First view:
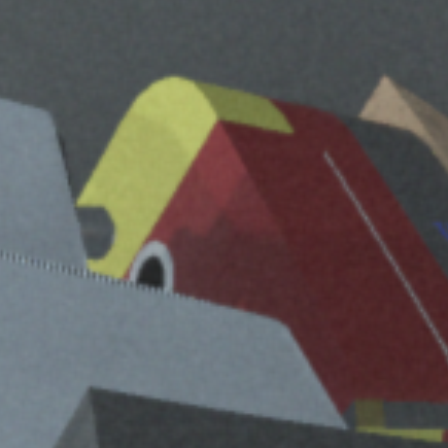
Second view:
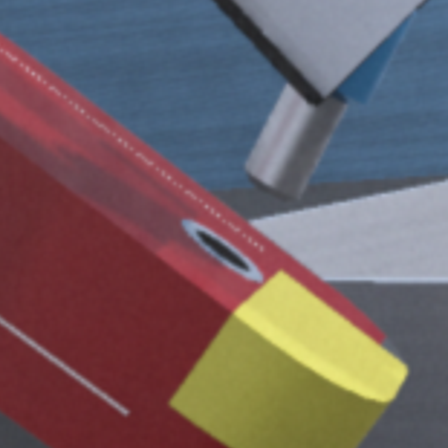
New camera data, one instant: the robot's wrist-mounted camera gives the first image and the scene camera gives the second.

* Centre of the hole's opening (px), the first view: [150, 283]
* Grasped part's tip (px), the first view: [105, 233]
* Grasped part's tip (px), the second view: [268, 191]
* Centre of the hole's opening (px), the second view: [222, 251]
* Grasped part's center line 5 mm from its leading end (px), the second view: [293, 140]
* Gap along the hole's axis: 7.9 mm
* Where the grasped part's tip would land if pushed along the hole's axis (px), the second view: [218, 262]
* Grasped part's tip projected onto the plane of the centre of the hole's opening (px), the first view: [171, 243]

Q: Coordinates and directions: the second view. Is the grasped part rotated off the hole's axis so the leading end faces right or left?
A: Right

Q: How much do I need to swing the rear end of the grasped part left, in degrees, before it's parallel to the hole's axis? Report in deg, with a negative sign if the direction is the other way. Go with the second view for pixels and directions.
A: -8

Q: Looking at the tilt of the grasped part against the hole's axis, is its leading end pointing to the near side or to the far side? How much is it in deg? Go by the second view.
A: Near side, 2°

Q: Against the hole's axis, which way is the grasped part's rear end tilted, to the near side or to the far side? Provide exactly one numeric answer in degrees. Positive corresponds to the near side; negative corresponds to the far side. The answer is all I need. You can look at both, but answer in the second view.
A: -2

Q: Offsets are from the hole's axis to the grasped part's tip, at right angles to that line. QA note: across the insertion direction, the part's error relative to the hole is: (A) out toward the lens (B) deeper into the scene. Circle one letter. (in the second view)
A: A

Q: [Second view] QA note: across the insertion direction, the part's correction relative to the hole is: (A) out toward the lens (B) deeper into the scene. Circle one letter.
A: B
